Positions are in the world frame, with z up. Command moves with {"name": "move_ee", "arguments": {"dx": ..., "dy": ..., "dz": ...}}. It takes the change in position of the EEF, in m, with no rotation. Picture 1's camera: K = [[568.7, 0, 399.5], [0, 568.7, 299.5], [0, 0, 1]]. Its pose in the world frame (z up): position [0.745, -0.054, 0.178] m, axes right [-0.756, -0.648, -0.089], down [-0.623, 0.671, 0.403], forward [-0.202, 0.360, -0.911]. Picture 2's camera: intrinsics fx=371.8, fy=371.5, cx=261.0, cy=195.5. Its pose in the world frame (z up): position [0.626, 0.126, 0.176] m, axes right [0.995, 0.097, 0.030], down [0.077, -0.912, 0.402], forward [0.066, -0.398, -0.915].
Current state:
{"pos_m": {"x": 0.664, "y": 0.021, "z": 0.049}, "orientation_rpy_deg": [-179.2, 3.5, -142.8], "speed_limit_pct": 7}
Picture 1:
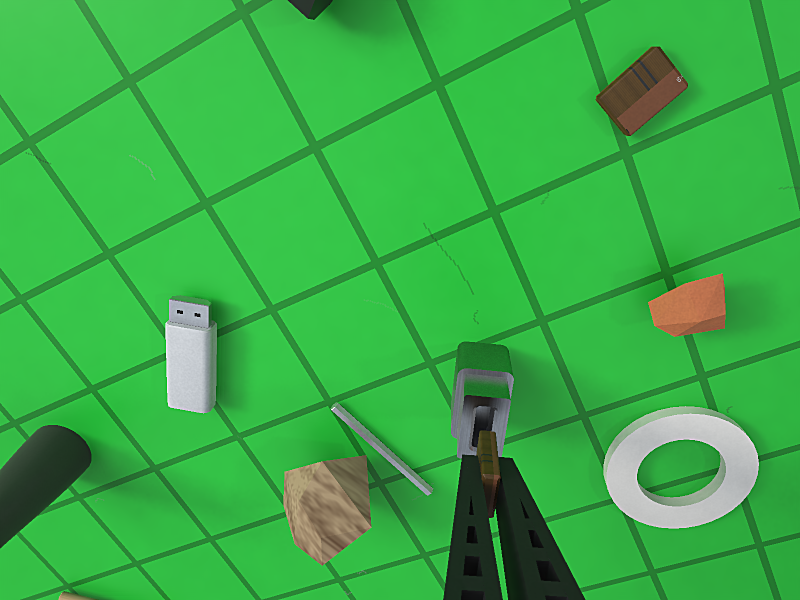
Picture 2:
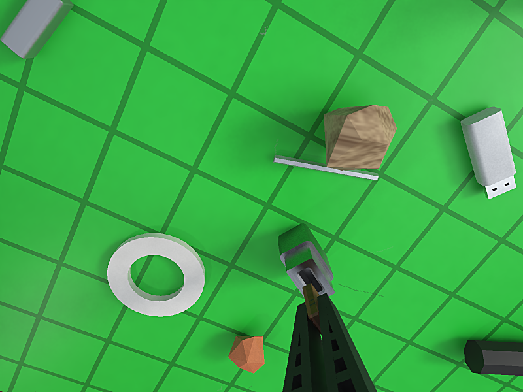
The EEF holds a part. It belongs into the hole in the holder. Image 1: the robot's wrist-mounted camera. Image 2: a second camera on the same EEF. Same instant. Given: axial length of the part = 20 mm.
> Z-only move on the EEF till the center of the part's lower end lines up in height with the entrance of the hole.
{"name": "move_ee", "arguments": {"dx": 0.000, "dy": 0.000, "dz": -0.009}}

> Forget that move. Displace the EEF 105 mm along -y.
{"name": "move_ee", "arguments": {"dx": 0.000, "dy": -0.105, "dz": 0.000}}
